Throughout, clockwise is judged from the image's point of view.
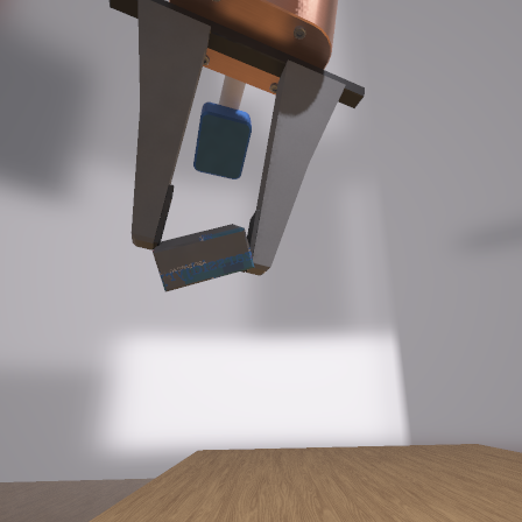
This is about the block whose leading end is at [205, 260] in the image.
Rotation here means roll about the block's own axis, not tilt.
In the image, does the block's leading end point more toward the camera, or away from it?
Toward
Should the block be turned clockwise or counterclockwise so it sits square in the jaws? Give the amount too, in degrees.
Clockwise, 29°
